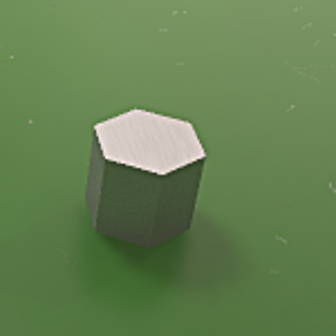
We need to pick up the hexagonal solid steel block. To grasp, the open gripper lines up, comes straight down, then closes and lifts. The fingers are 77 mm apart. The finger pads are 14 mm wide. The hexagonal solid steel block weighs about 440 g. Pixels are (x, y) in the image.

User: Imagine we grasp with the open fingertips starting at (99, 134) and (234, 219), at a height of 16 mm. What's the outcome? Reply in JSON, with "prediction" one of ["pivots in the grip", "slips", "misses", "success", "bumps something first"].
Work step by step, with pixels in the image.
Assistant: Way in: clear.
The fingers overlap it by 22 mm from their tips.
Width at the pads: 41 mm
Once gripped, the pads press on it head-on.
Weight: about 440 g
Center of mass: (142, 177), 13 mm horizontally from the middle of where it's gripped
The pads can hold that.
Answer: {"prediction": "success"}
